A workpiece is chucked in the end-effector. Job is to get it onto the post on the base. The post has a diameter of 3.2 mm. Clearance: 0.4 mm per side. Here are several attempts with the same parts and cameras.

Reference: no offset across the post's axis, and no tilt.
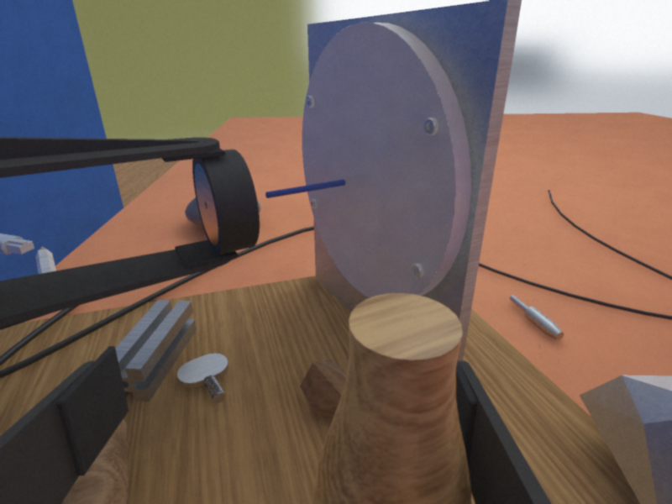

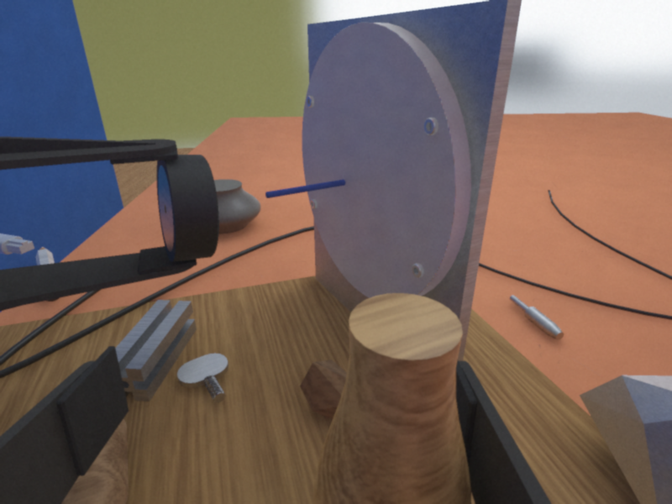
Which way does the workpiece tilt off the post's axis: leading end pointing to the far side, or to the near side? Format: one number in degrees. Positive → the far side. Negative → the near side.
2
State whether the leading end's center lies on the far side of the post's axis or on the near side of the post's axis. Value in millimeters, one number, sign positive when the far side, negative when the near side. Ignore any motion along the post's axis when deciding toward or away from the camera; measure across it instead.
1.1
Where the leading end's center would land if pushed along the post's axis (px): (265,196)

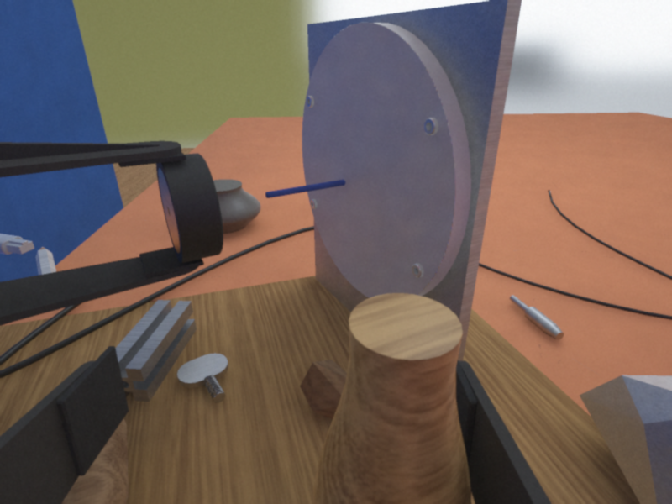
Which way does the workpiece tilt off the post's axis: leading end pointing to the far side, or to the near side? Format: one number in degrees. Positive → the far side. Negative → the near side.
0
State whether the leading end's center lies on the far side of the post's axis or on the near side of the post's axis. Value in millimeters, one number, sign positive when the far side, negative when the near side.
0.1
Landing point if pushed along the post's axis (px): (266,195)

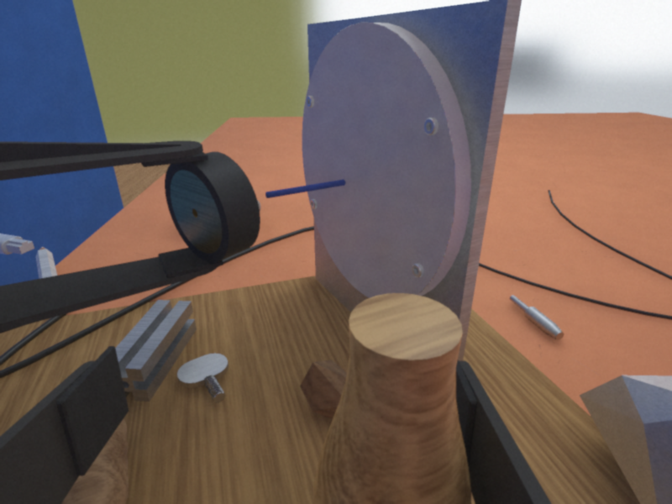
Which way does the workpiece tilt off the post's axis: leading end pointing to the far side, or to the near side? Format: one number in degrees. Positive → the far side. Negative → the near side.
19
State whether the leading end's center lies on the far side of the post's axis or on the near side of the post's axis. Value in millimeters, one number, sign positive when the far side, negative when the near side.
-1.9
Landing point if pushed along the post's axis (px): (267,195)

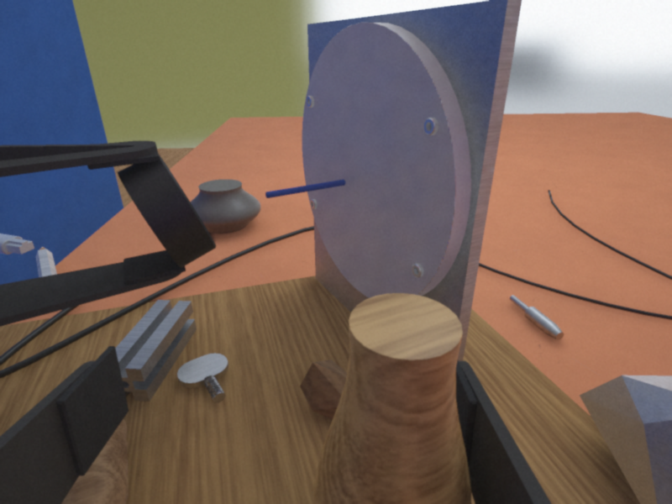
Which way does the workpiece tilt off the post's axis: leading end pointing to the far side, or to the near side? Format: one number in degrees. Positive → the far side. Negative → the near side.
-7
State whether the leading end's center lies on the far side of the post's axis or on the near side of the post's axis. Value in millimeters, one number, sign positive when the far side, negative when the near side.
-4.6
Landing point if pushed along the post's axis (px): (268,188)

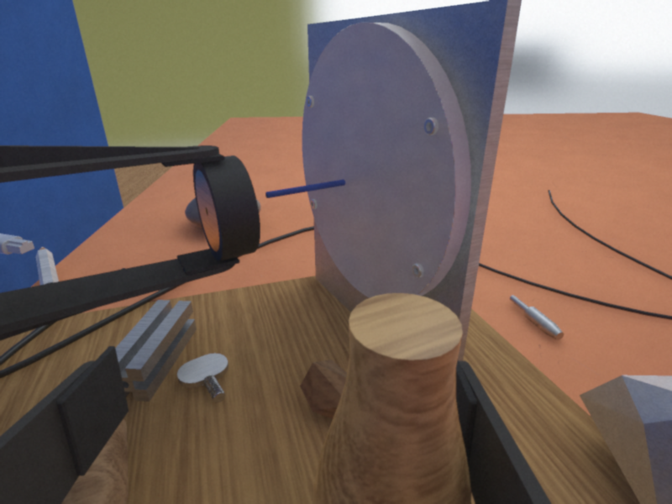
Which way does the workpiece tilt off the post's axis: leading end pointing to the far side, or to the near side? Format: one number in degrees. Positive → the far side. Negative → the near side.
0
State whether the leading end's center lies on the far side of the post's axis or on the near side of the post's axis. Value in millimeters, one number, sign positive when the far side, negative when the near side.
0.5
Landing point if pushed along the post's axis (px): (266,200)

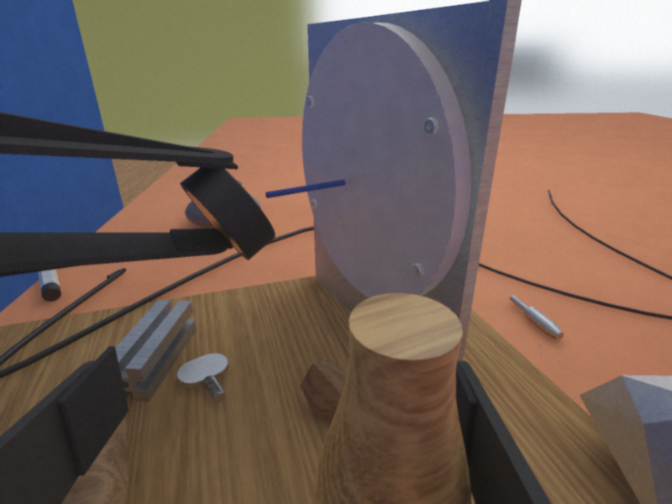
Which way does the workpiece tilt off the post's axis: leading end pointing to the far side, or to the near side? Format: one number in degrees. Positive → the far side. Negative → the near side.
-5
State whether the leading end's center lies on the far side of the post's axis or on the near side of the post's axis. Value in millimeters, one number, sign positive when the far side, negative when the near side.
1.0
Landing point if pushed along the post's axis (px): (265,196)

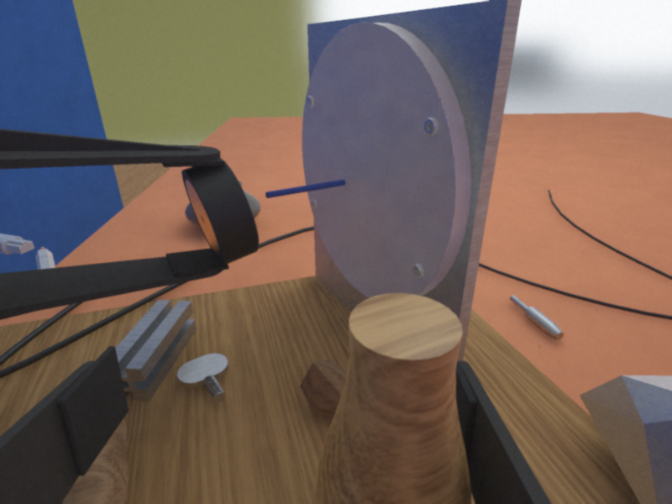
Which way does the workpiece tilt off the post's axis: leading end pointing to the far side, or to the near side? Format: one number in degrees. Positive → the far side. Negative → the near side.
-2
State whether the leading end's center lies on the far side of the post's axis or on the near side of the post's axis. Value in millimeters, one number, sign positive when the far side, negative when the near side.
0.5
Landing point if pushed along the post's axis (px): (266,201)
